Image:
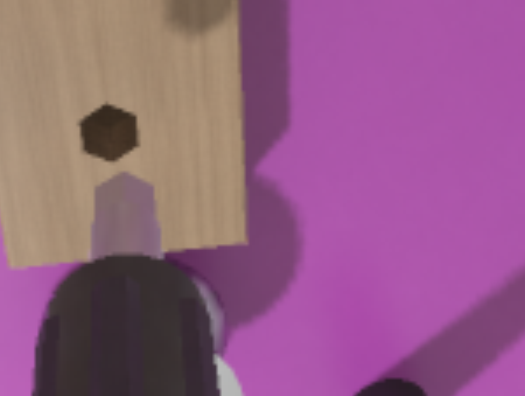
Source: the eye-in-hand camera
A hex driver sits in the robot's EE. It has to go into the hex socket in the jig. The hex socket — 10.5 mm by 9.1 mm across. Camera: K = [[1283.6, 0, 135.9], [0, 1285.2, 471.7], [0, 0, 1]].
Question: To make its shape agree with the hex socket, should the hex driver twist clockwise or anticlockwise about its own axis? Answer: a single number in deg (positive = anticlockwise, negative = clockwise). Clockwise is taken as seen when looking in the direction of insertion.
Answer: +4.5
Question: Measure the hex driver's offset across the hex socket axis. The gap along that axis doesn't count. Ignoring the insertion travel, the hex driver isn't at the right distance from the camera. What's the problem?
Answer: It's too close to the camera.
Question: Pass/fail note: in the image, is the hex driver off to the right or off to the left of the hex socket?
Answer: Off to the right
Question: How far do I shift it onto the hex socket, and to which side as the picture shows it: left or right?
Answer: 1.3 mm to the left
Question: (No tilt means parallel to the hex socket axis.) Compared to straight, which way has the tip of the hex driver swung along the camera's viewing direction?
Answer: Away from the camera
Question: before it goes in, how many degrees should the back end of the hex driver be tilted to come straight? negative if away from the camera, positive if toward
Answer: -3.8°
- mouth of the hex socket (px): [109, 133]
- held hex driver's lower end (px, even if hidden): [124, 200]
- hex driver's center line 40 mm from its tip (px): [128, 354]
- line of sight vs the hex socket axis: 27.8°
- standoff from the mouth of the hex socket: 23.6 mm
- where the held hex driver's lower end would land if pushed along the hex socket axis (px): [116, 122]
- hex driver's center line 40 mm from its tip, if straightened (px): [142, 371]
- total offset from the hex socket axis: 2.2 mm
